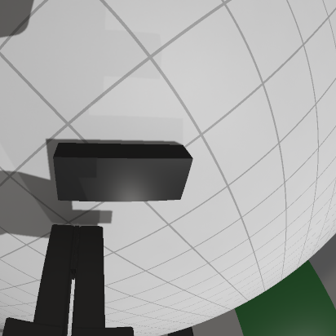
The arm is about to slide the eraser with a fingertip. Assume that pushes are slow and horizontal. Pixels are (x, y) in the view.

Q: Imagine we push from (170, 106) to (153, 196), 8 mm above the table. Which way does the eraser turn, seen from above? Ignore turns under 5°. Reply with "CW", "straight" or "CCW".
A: CW
